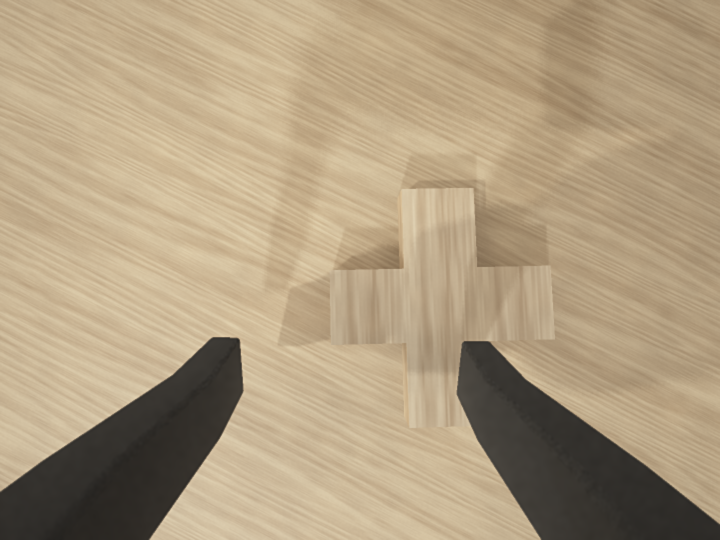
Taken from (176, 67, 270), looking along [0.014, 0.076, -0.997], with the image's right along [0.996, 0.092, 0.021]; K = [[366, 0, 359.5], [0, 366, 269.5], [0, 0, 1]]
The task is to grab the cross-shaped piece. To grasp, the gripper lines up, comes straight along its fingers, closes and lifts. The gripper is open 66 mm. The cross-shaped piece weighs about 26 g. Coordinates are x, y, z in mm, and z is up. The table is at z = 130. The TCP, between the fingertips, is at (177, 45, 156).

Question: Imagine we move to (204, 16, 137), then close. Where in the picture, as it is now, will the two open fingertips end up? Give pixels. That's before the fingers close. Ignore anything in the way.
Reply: (326, 445) and (512, 447)

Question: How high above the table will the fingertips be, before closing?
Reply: 7 mm

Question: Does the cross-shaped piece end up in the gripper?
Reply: No.
